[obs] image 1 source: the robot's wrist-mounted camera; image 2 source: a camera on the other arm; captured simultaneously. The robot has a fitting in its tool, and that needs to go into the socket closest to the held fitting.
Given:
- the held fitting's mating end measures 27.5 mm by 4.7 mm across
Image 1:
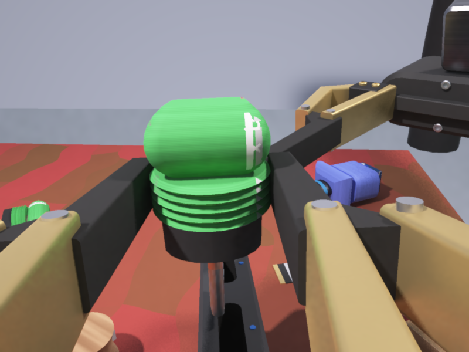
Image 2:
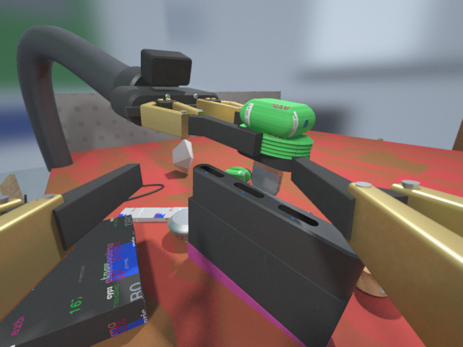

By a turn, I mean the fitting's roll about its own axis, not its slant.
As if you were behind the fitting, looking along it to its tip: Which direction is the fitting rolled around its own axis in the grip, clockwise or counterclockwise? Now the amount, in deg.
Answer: Counterclockwise, 3°
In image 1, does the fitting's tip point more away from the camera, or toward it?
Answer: Away
